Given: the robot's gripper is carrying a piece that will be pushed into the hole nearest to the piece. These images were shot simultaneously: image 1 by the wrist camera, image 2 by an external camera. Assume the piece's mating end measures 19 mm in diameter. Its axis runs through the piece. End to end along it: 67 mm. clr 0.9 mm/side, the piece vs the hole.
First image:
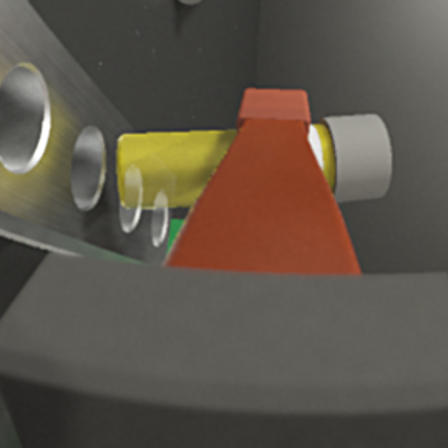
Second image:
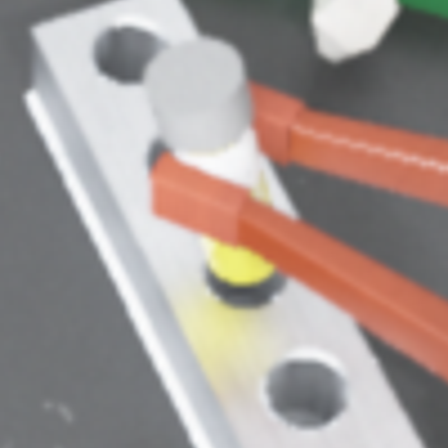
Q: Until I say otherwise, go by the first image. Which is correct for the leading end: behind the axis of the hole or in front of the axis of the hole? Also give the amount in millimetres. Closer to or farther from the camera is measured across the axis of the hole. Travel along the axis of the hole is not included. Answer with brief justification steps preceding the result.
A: The first image: leading end at (121, 171), hole at (89, 168)
The second image: leading end at (247, 253), hole at (244, 271)
Let g be the gap along the axis, d the offset away from the first image's camera, and s the offset downward in the first image
s ≈ 0.0 mm
In the first image it looks 8.2 mm out along the axis: 0.92 g + 0.4 d = 8.2
In the second image it looks 0.1 mm across the axis (right is positive): -0.69 d + 0.73 s = 0.1
Solving: g = 9.0 mm, d = -0.1 mm
Answer: 0.1 mm in front
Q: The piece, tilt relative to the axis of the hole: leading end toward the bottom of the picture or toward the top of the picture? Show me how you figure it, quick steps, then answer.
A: Leading end at (121, 171)
50 mm back along its center line: (314, 161)
If it were straight, that would be at (320, 185)
The difference has a component of 25.1 px toward the top of the picture
At about 3.95 px/mm, that's 25.1 / 3.95 = 6.4 mm
Its back end leans asin(6.4 / 50) = 7° that way, so its leading end points toward the bottom of the picture
Answer: Down
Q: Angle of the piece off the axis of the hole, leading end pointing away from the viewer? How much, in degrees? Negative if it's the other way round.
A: -13
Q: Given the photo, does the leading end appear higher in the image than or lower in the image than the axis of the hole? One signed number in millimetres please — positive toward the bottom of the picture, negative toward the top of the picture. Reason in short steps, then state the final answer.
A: Leading end at (121, 171), hole at (89, 168)
Gap along the axis ≈ 9.1 mm
Pushed straight in, it lands at (89, 168)
Its miss has a component of 0.1 px toward the bottom of the picture
Scale that way ≈ 3.81 px/mm
Offset = 0.1 / 3.81 = 0.0 mm
Answer: 0.0
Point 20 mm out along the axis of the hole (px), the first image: (162, 175)
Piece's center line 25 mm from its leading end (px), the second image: (228, 191)
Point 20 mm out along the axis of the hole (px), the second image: (249, 230)
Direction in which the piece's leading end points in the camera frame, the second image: [0.17, 0.60, 0.78]
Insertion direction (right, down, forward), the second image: [-0.07, 0.52, 0.85]
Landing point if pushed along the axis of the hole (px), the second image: (245, 272)
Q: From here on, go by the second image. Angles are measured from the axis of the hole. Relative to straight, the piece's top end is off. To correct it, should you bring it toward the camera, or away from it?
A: toward
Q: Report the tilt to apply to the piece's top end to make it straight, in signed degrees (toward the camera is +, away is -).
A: +5°
